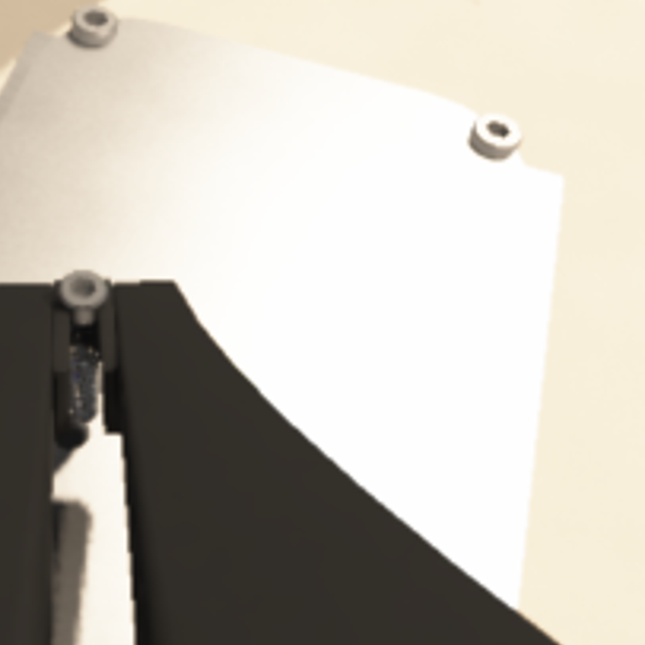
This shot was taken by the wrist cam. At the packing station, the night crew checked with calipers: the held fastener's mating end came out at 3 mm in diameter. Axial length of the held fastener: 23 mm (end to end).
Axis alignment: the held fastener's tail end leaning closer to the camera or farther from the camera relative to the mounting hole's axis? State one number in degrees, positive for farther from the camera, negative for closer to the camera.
-5.4
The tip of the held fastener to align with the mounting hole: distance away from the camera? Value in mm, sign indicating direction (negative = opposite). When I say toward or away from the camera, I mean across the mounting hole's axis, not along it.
-2
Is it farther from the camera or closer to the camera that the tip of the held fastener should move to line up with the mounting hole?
closer
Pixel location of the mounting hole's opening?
(69, 431)
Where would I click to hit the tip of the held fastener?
(86, 411)
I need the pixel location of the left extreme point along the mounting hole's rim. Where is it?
(52, 429)
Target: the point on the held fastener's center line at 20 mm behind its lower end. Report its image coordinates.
(83, 306)
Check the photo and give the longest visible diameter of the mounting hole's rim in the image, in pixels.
33 px
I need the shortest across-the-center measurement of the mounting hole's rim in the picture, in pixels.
28 px
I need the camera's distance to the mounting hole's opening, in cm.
15.8 cm
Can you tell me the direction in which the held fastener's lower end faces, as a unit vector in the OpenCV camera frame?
[0.04, 0.68, 0.73]
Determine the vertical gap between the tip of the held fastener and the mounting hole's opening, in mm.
2 mm
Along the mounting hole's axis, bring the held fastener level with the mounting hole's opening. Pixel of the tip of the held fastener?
(84, 421)
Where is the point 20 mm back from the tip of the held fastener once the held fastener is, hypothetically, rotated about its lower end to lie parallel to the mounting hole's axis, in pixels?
(103, 293)
